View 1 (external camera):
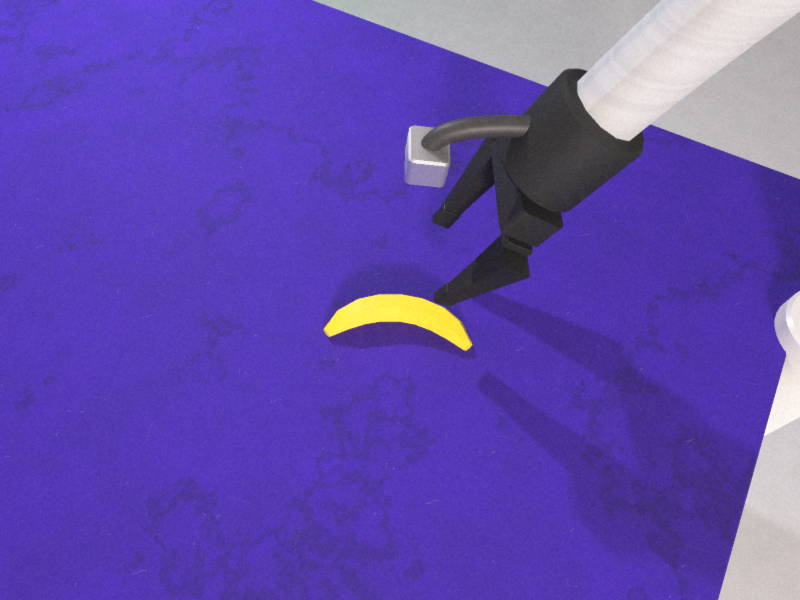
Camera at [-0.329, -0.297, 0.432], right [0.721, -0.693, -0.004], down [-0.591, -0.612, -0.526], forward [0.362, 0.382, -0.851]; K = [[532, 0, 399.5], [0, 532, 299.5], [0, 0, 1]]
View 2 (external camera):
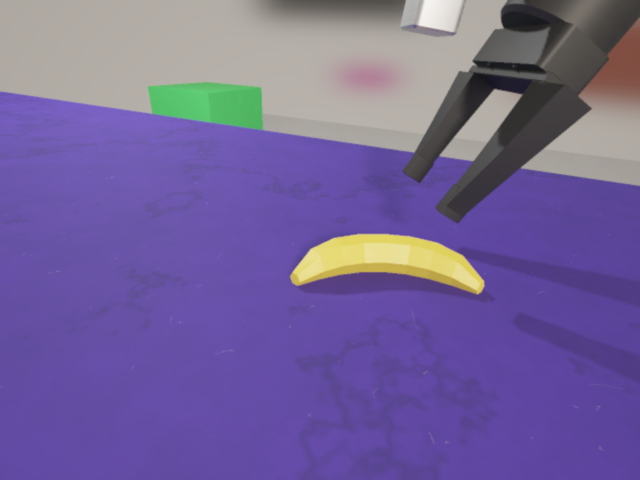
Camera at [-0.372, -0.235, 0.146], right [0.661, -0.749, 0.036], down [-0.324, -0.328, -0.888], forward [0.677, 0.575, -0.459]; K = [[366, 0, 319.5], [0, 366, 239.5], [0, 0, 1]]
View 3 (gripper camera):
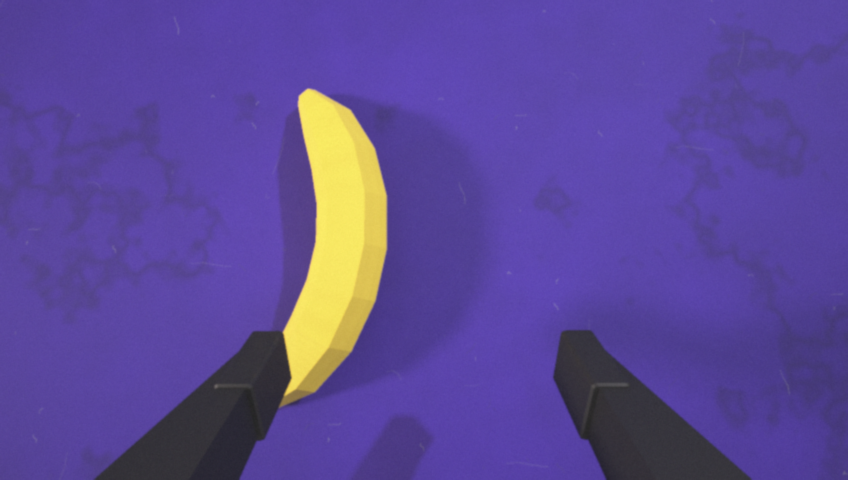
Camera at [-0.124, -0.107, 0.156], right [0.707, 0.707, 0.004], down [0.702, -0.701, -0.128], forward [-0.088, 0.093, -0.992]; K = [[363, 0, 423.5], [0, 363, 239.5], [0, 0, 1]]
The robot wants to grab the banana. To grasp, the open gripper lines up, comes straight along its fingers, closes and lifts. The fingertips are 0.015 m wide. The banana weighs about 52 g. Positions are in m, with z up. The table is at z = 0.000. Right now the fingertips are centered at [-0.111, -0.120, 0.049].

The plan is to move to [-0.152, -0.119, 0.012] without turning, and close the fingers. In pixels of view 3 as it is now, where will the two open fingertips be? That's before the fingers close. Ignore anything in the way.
[254, 259] and [447, 259]

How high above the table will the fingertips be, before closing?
0.012 m

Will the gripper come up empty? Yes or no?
No
